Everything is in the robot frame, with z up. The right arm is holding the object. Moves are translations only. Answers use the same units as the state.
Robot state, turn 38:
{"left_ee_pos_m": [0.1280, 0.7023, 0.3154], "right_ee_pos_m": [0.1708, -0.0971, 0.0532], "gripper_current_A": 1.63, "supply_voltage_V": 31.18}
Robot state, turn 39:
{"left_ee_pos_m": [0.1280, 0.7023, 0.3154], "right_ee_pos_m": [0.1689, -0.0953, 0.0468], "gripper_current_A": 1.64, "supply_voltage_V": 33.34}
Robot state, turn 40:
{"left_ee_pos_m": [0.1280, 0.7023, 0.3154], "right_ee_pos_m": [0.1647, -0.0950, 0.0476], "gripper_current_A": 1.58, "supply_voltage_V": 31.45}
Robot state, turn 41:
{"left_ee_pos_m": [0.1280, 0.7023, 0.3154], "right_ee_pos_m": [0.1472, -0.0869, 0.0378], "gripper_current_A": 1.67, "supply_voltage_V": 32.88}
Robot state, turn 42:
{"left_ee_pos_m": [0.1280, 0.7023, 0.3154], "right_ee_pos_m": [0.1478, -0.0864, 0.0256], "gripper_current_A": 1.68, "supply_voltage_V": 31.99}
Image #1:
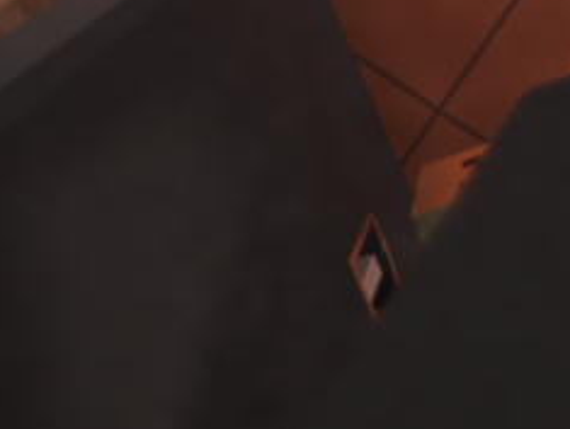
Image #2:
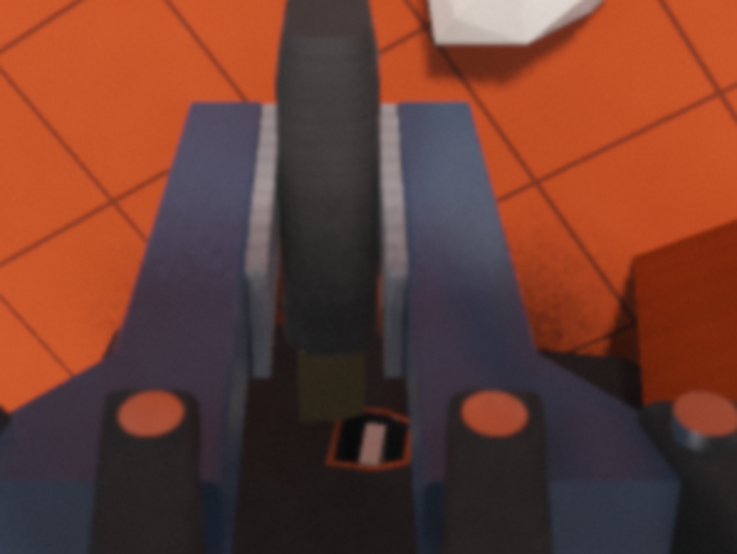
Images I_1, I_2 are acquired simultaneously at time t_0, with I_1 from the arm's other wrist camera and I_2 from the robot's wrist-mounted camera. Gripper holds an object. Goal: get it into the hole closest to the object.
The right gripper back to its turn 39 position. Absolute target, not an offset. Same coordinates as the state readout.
[0.1689, -0.0953, 0.0468]

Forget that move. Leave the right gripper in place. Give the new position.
[0.1478, -0.0864, 0.0256]
